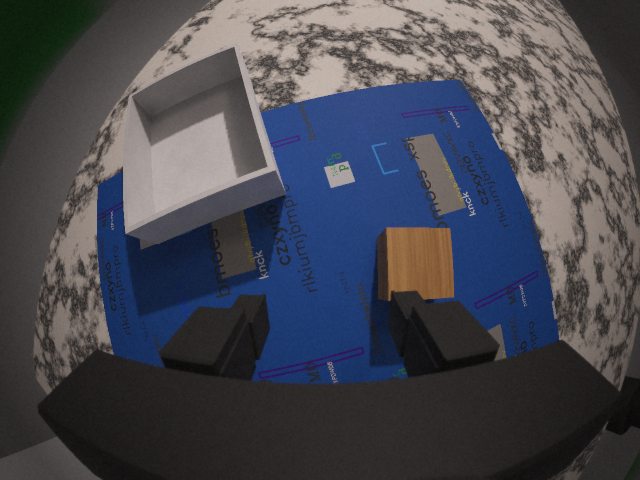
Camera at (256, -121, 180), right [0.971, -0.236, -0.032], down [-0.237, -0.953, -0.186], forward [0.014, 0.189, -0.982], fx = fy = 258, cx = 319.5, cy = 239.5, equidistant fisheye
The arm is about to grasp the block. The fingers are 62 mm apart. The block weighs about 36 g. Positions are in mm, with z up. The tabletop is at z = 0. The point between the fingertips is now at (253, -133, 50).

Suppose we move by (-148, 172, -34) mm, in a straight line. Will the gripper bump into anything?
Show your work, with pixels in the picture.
Path of the gripper's tip: (328, 311) to (132, 149)
Height above the table: 50 mm to 16 mm
After 82 mm, a finger hits the tray at (161, 216).
Answer: Yes

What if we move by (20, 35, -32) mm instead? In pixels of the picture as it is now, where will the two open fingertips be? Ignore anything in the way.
(296, 246) and (392, 244)

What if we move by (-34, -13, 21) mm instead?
(197, 352) and (330, 360)
